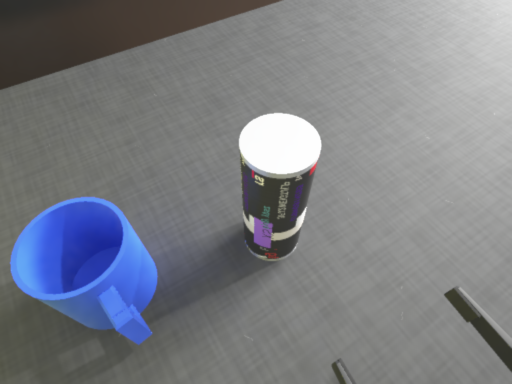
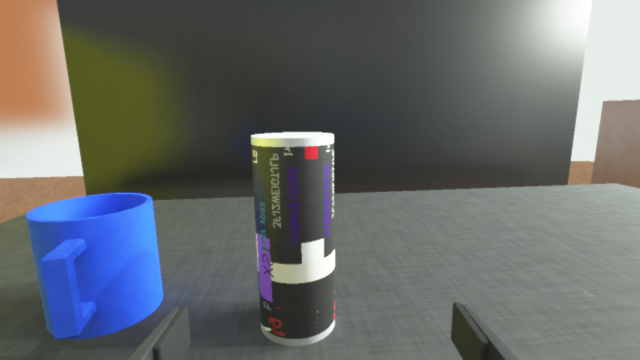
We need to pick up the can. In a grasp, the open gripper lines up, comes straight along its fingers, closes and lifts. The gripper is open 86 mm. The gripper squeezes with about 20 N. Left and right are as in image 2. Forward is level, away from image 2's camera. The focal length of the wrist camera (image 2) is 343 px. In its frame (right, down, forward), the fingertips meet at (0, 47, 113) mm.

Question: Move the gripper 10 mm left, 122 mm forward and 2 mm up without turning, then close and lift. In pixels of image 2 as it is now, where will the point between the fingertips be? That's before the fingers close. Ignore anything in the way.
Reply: (306, 210)

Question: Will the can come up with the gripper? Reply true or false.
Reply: true
